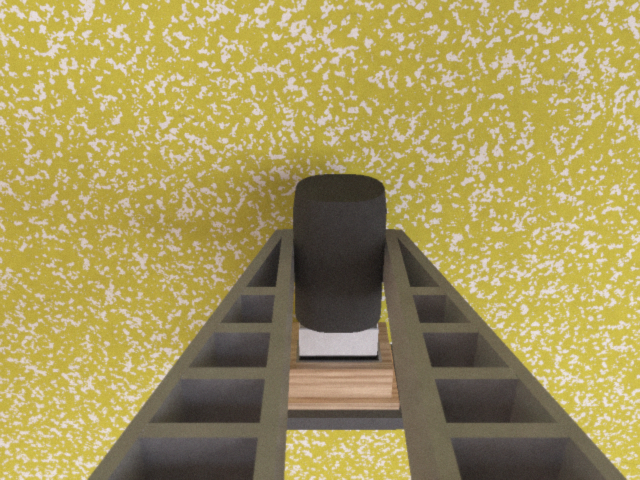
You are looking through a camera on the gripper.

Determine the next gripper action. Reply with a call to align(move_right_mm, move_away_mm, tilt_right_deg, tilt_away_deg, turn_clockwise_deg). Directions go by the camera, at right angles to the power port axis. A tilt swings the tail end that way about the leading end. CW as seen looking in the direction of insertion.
align(0.2, 0.2, 0, 0, 0)
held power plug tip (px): (337, 340)
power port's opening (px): (338, 344)
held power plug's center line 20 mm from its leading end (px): (338, 278)
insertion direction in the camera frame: [0.00, 0.87, 0.49]
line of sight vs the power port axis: 51°
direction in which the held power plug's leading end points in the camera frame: [0.00, 0.87, 0.49]
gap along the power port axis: 1 mm
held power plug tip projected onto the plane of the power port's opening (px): (337, 345)
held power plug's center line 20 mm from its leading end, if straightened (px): (338, 278)
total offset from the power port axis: 0 mm
